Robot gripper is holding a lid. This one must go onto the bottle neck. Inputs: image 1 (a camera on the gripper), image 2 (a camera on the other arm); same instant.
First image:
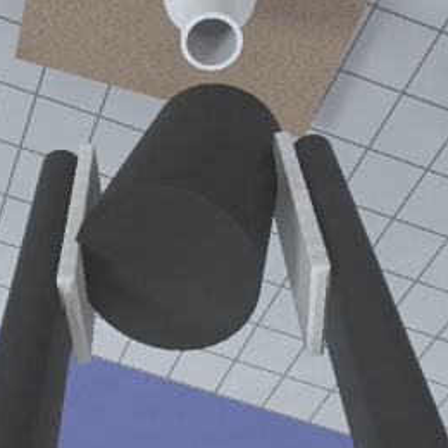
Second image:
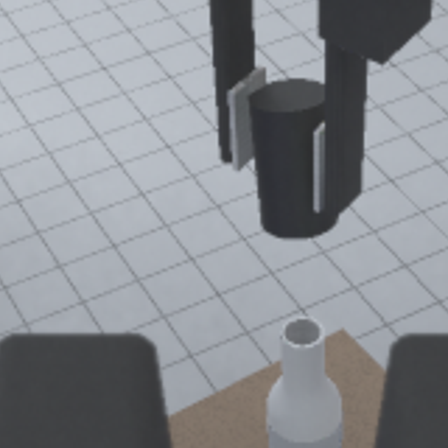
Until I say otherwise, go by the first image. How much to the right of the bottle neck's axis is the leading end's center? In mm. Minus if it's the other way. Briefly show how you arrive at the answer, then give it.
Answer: Leading end at (216, 146), bottle neck at (211, 42)
Gap along the axis ≈ 37.1 mm
Pushed straight on, it lands at (212, 43)
Its miss has a component of 0.6 px to the right
Scale that way ≈ 5.59 px/mm
Offset = 0.6 / 5.59 = 0.1 mm
=> +0.1

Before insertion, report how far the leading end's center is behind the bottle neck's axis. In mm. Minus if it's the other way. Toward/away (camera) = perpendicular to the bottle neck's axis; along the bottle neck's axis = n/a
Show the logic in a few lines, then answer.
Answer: The first image: leading end at (216, 146), bottle neck at (211, 42)
The second image: leading end at (299, 221), bottle neck at (302, 332)
Let g be the gap along the axis, d the offset away from the first image's camera, and s the offset to the right in the first image
s ≈ 0.1 mm
In the first image it looks 13.8 mm out along the axis: 0.37 g + 0.93 d = 13.8
In the second image it looks 25.5 mm out along the axis: 0.69 g - 0.58 d - 0.43 s = 25.5
Solving: g = 37.1 mm, d = 0.1 mm
=> +0.1

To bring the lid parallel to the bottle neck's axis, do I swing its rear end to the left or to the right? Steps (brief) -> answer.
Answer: Leading end at (216, 146)
30 mm back along its center line: (166, 265)
If it were straight, that would be at (222, 304)
The difference has a component of 53.2 px to the left
At about 10.57 px/mm, that's 53.2 / 10.57 = 5.0 mm
Its rear end leans asin(5.0 / 30) = 10° that way, so its leading end points to the right
=> Right

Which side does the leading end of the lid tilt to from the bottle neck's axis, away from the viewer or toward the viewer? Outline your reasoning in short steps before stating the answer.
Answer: Leading end at (216, 146)
30 mm back along its center line: (166, 265)
If it were straight, that would be at (222, 304)
The difference has a component of 34.4 px toward the viewer
At about 8.05 px/mm, that's 34.4 / 8.05 = 4.3 mm
Its rear end leans asin(4.3 / 30) = 8° that way, so its leading end points away from the viewer
=> Away
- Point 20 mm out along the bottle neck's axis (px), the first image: (213, 90)
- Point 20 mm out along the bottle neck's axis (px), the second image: (301, 274)
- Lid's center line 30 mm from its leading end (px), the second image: (289, 99)
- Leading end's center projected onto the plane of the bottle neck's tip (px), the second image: (302, 332)

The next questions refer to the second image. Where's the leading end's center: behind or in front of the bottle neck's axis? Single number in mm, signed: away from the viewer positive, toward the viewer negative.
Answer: -0.2
